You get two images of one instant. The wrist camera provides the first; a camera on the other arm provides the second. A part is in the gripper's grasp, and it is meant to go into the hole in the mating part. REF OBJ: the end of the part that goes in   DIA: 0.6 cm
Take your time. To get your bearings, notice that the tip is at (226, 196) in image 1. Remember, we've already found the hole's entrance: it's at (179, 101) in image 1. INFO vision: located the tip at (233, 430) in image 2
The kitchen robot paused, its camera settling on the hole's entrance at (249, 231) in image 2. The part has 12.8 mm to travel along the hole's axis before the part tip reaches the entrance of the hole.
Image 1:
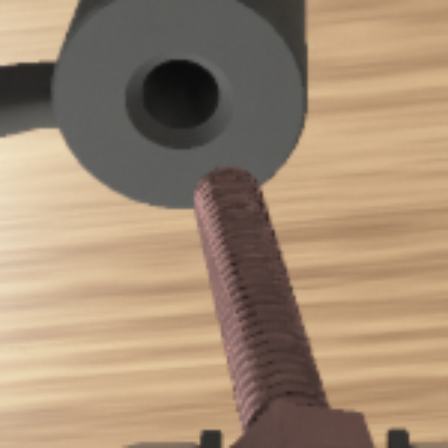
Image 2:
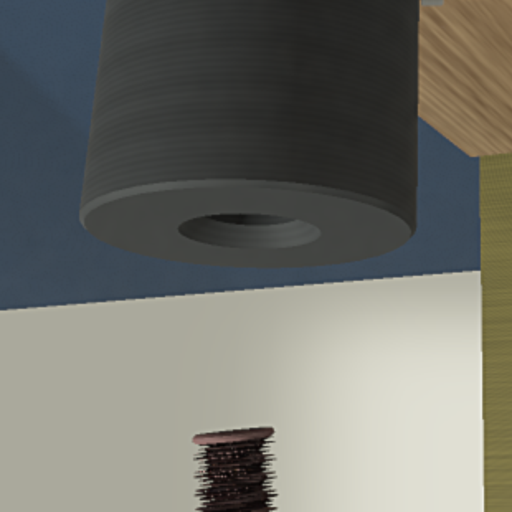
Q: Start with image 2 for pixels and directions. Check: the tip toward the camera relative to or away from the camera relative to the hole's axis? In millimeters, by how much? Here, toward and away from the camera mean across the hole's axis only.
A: Away, 5.5 mm
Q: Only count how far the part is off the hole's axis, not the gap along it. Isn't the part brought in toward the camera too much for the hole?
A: No
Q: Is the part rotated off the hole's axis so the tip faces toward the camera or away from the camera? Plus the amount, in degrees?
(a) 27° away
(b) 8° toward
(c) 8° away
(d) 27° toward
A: b
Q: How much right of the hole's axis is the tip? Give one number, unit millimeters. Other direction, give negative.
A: -0.2
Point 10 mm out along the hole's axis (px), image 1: (170, 155)
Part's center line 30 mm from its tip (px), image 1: (285, 416)
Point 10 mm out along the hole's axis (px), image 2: (239, 378)
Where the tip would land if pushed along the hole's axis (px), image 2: (245, 249)
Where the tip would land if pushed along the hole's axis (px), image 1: (233, 124)
